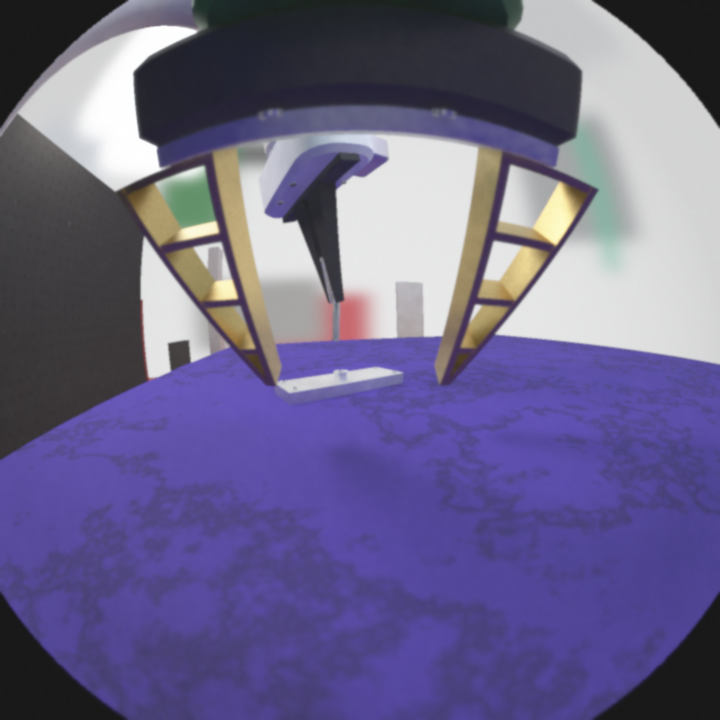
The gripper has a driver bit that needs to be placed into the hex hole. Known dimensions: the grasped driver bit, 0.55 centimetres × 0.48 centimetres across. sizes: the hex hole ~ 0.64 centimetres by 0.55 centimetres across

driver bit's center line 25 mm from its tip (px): (336, 308)
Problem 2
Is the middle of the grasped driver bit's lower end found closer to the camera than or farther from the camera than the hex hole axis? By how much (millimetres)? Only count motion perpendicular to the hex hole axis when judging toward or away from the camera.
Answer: Hard to tell from this view: probably between 5.0 mm farther and 22.0 mm farther. I'd look again from closer, or from another side.
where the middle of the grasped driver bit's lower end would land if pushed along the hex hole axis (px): (336, 369)
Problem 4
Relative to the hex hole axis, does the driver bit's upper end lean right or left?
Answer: right
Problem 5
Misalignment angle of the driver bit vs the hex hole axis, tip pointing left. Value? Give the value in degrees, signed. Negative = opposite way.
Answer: 3
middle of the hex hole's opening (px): (340, 371)
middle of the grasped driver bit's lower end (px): (335, 341)
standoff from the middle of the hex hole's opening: 22.0 mm
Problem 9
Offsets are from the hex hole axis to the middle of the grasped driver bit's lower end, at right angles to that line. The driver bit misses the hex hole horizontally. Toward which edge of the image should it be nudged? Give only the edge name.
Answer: right
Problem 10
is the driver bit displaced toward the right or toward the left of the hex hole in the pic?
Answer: toward the left
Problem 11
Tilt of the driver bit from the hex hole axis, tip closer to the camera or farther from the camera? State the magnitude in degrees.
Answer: Unclear from this view: somewhere between 20° closer and 13° farther. I'd look again from closer, or from another side.
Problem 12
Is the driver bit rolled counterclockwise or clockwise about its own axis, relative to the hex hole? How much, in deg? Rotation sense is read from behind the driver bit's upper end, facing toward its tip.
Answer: Unclear from this view: probably between 43° clockwise and 22° counterclockwise. I'd look again from closer, or from another side.
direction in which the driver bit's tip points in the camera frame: [-0.01, 1.00, 0.05]
